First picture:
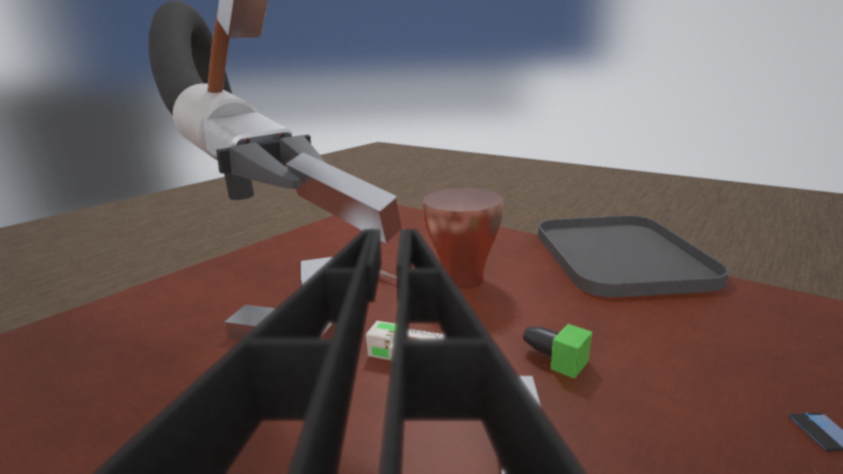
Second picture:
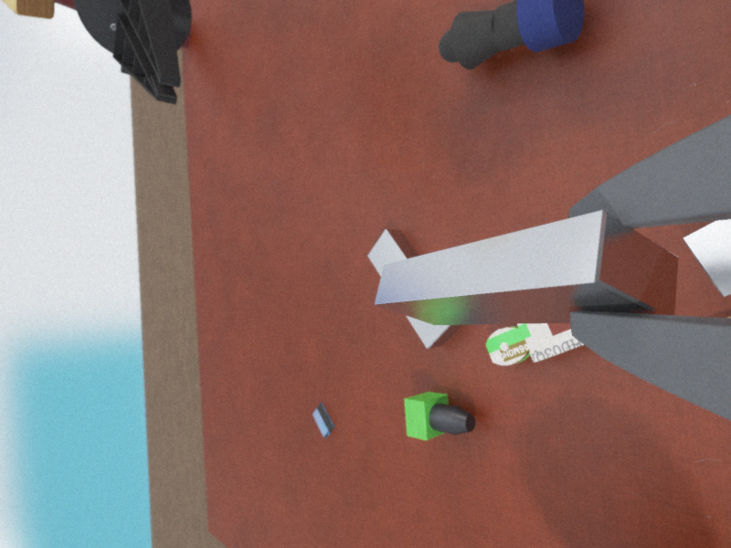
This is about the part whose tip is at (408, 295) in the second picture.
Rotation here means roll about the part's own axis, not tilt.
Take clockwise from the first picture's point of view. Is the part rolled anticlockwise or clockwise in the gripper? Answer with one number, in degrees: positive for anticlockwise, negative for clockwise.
19.6

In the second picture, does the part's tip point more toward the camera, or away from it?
away

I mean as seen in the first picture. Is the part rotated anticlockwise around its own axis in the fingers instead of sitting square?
yes

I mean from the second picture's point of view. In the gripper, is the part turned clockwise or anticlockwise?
clockwise
